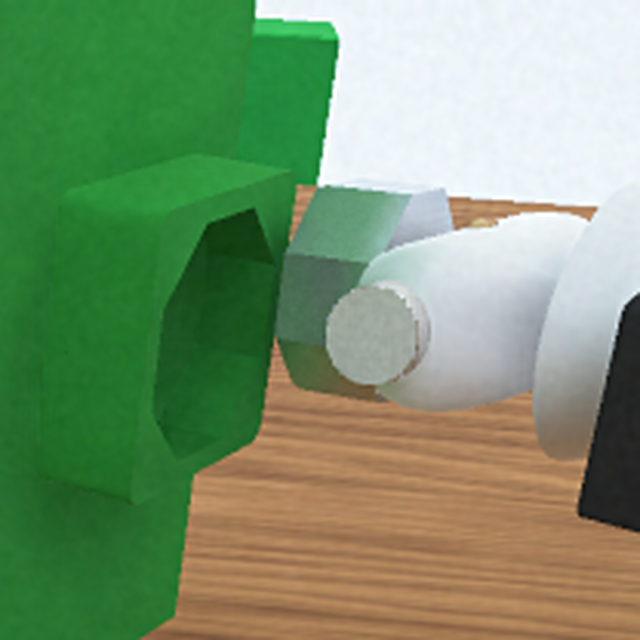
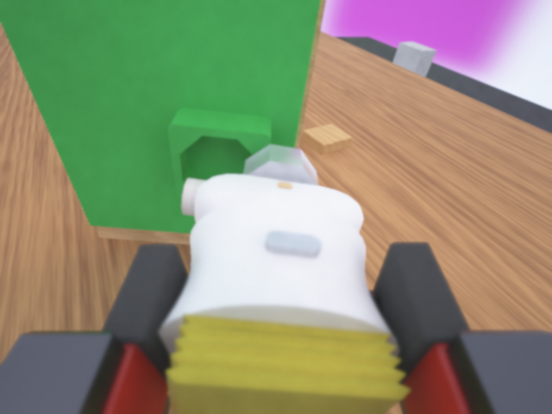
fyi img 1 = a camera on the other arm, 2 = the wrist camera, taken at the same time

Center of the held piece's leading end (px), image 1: (320, 283)
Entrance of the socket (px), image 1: (215, 336)
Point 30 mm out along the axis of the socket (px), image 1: (447, 389)
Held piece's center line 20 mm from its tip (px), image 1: (470, 304)
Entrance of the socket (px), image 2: (220, 172)
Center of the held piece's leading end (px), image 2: (278, 176)
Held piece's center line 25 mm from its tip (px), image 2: (279, 221)
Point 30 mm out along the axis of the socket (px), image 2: (205, 230)
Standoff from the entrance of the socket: 3.3 mm
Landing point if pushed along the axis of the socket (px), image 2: (278, 170)
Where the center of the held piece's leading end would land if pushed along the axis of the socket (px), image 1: (296, 278)
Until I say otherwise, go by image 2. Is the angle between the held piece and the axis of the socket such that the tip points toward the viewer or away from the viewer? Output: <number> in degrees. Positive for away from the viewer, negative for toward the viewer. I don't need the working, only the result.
3
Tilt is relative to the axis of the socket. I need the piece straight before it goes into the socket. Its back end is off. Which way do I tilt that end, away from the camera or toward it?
Away from the camera.
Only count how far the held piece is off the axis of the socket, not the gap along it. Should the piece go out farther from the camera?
Yes
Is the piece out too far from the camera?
No
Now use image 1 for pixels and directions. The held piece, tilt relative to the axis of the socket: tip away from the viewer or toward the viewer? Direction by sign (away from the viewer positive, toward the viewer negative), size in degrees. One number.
1
